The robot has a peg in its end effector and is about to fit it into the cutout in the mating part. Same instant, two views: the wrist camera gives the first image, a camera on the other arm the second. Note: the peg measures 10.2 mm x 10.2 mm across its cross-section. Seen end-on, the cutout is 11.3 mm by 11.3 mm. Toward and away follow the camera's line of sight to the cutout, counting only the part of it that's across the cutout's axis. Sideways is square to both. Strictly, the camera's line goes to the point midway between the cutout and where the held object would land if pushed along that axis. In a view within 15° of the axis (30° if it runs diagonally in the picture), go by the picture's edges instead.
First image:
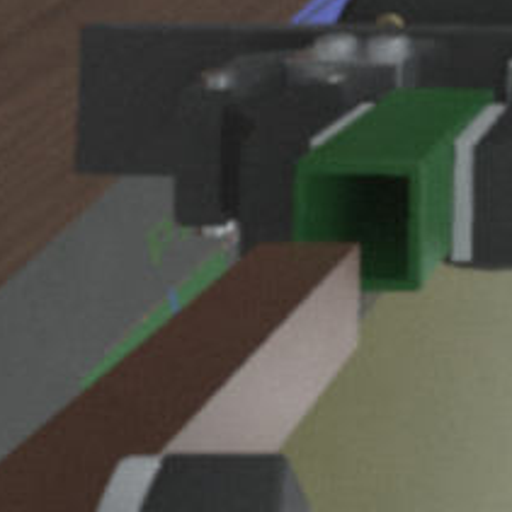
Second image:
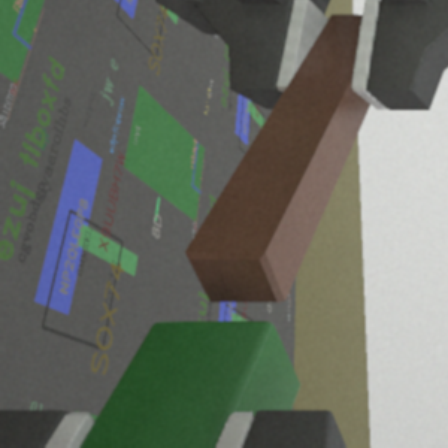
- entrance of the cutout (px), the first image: (357, 226)
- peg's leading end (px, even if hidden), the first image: (310, 291)
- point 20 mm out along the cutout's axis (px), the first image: (274, 309)
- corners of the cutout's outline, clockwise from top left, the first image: (306, 173), (410, 174), (408, 279), (303, 279)
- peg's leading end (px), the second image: (234, 281)
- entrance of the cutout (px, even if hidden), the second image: (231, 353)
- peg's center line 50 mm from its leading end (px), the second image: (354, 50)
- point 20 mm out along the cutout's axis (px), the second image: (294, 220)
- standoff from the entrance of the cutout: 7.3 mm
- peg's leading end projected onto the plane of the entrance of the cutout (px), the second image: (205, 335)
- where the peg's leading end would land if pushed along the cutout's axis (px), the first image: (338, 262)

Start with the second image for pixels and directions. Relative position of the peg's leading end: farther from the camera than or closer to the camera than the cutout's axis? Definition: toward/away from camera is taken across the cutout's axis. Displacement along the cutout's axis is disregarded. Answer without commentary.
closer

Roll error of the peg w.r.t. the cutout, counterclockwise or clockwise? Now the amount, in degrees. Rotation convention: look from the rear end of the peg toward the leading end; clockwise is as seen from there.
counterclockwise, 1°
